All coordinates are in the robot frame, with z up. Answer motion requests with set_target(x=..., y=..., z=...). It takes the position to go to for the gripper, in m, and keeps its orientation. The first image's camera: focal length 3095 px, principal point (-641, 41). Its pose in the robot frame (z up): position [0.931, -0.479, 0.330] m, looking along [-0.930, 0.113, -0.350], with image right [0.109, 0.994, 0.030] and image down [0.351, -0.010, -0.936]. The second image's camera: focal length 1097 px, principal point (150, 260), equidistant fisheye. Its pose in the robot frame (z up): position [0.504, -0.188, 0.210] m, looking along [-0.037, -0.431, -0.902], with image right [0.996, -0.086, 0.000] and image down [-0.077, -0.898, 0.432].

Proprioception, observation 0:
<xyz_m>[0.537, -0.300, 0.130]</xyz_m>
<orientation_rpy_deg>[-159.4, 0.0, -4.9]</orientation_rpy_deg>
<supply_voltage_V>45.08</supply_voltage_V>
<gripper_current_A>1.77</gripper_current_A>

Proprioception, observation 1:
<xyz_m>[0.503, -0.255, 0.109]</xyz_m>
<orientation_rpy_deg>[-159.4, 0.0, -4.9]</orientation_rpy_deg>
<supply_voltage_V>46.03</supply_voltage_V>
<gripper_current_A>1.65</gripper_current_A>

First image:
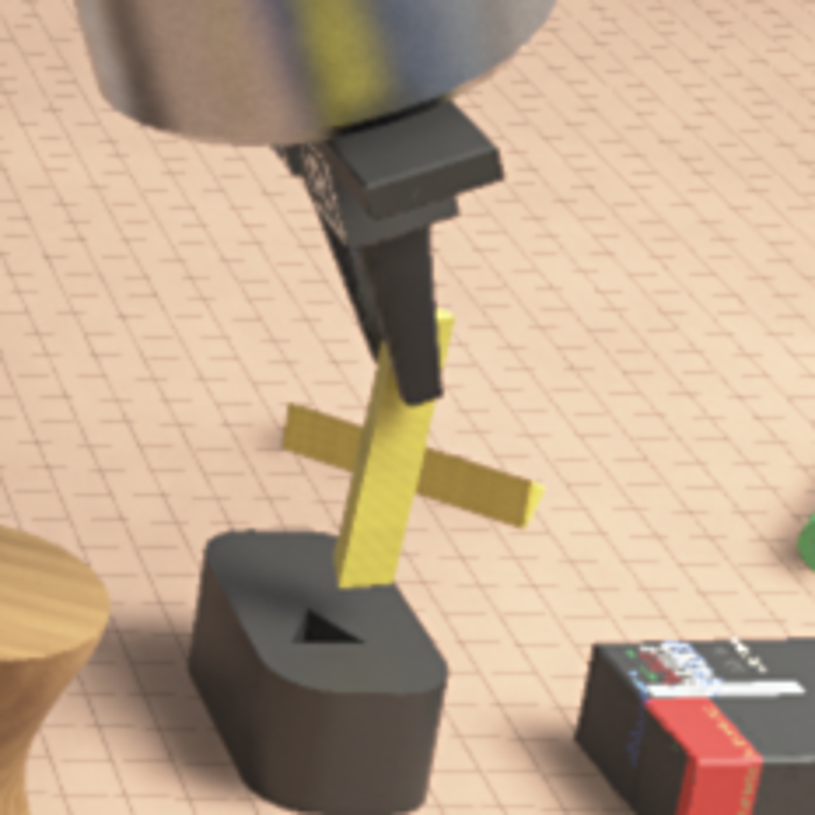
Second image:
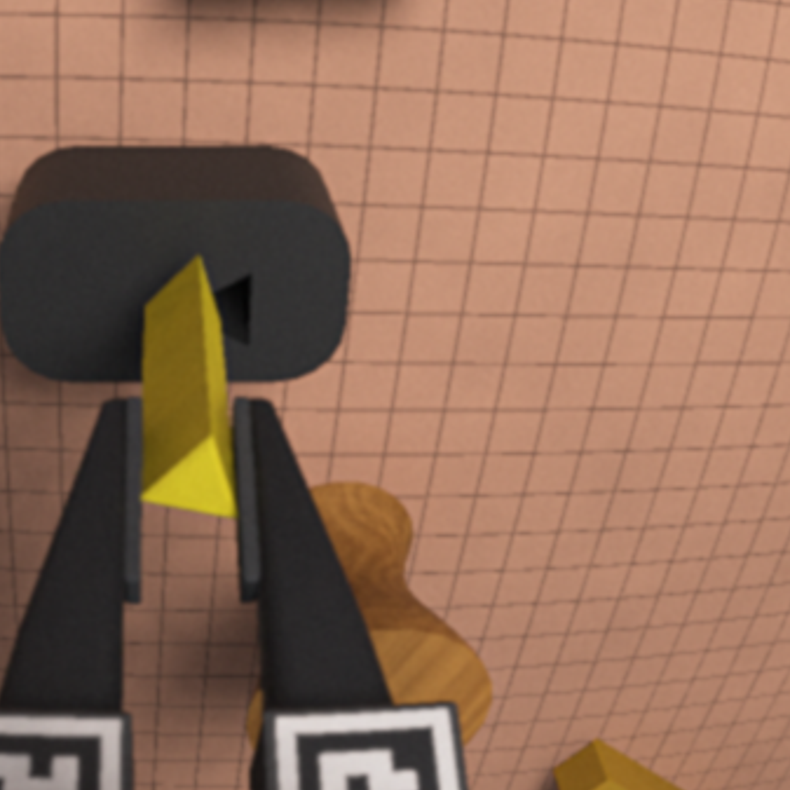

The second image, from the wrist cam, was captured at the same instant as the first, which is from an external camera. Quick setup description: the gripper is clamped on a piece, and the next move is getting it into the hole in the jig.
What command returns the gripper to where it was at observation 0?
set_target(x=0.537, y=-0.300, z=0.130)
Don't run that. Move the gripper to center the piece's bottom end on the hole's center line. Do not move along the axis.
set_target(x=0.508, y=-0.262, z=0.109)
